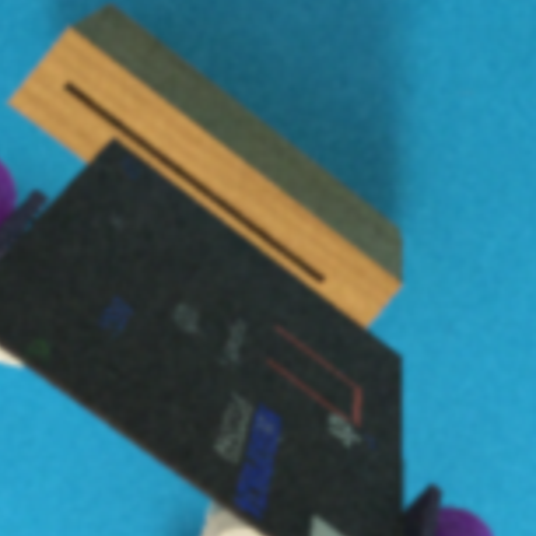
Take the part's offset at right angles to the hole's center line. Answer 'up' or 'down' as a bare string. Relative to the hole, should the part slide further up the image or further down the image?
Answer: up
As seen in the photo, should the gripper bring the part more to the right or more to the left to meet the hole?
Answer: It should bring it more to the left.
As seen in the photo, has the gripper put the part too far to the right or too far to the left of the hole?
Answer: It has put it too far to the right.
